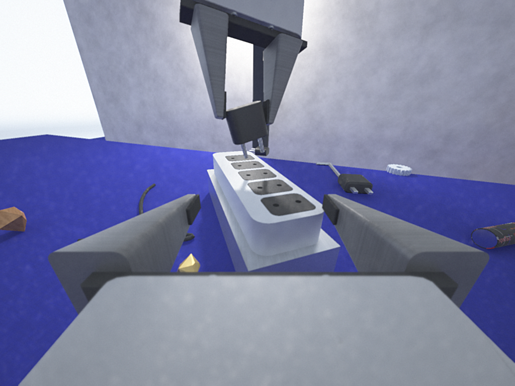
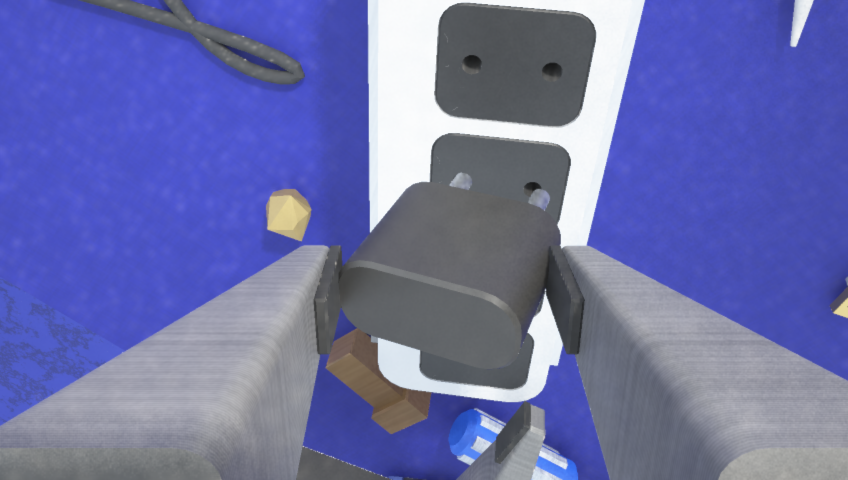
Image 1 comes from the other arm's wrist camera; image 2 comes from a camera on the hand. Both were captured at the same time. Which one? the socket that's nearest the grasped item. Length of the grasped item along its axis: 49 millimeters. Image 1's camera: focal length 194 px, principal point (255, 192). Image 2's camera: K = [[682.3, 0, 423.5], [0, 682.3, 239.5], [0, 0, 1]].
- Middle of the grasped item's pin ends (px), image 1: (254, 155)
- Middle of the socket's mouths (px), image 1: (257, 174)
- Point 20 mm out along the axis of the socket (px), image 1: (257, 155)
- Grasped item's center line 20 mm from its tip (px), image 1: (250, 136)
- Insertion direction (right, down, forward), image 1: [-0.02, 0.90, 0.43]
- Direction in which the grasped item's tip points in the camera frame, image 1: [0.23, 0.84, 0.49]
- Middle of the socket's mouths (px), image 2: (496, 185)
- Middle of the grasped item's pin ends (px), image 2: (502, 187)
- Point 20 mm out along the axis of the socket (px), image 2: (492, 229)
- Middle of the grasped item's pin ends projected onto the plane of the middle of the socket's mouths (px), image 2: (504, 150)
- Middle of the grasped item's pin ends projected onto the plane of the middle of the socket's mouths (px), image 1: (254, 170)

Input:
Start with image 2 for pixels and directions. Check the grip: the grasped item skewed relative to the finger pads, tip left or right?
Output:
Right

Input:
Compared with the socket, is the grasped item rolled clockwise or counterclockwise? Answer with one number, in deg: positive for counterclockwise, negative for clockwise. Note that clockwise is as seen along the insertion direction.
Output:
2

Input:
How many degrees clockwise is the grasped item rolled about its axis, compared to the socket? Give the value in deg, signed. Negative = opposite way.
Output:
-2

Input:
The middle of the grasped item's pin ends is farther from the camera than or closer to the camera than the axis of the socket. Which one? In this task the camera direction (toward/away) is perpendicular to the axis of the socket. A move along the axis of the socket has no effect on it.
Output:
Closer

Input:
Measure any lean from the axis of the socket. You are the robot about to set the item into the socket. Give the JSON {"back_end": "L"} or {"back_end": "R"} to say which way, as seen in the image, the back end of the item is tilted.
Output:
{"back_end": "L"}

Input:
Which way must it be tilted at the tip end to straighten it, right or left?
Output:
left

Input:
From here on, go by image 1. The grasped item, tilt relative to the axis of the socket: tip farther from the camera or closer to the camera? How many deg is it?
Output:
5° farther

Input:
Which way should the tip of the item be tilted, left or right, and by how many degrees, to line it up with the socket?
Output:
Left, 14 degrees

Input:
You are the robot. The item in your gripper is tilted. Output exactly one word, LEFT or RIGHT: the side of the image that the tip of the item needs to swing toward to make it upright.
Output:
LEFT
